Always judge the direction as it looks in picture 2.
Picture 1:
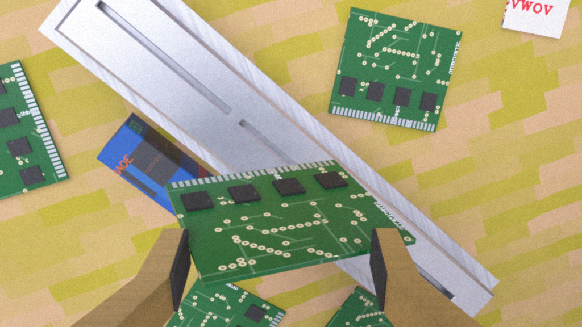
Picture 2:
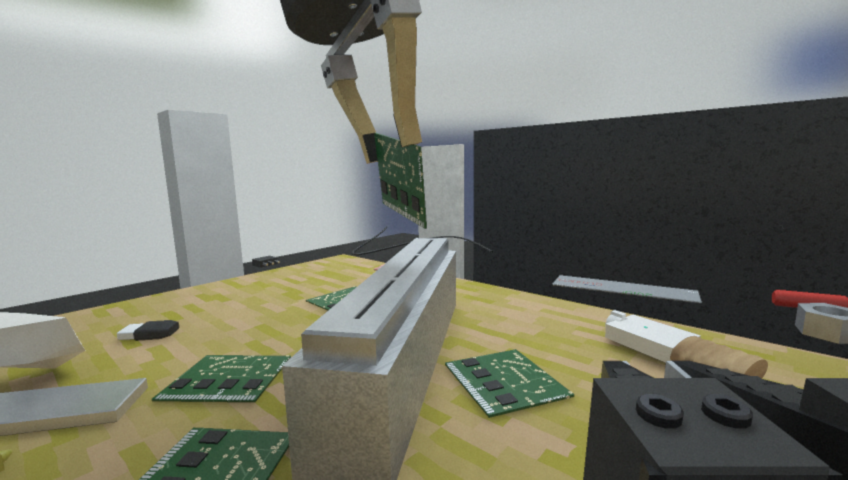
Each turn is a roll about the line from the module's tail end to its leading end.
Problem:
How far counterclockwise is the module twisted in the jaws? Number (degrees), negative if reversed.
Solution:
-2.3
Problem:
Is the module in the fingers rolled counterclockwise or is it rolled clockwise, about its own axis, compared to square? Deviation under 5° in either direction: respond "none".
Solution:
none
